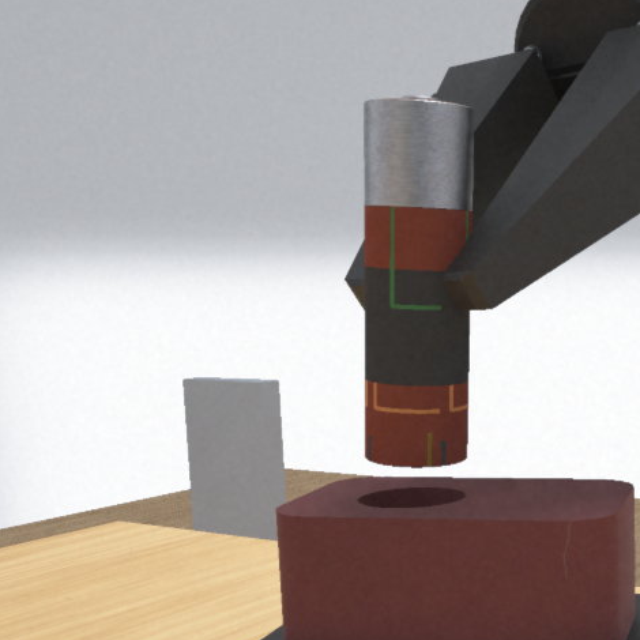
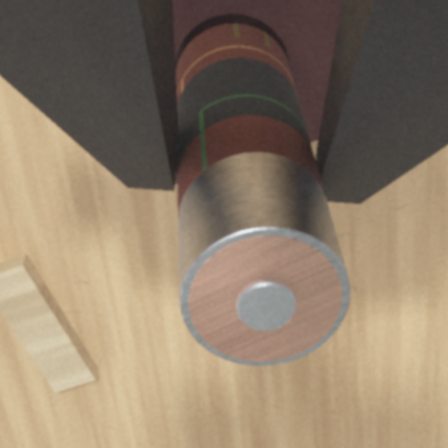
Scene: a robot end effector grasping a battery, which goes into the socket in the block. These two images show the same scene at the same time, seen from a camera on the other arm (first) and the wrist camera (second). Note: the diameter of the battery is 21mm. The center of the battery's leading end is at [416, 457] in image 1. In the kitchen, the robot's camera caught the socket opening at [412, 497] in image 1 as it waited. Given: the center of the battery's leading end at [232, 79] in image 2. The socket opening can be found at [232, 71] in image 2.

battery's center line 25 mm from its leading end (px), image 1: [417, 337]
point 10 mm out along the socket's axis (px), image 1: [410, 449]
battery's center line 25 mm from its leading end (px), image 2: [241, 139]
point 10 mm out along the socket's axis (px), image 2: [231, 91]
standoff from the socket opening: 0.80 cm
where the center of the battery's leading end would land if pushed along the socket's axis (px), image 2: [233, 63]
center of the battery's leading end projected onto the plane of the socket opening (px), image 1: [418, 496]
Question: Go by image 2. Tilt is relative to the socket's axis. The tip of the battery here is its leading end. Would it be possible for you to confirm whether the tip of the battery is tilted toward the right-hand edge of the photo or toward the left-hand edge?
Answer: It is tilted toward the left-hand edge.
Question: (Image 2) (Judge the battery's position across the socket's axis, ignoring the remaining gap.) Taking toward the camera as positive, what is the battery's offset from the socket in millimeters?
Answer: 1.5 mm
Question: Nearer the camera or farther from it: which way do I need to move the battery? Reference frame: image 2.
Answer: Farther from it.
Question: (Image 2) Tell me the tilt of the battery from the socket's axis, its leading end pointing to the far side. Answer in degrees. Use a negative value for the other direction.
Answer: -1
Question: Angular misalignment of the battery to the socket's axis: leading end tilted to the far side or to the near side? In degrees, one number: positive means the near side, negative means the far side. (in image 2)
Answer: +1
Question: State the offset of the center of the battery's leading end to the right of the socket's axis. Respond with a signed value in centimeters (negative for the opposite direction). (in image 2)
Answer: +0.01
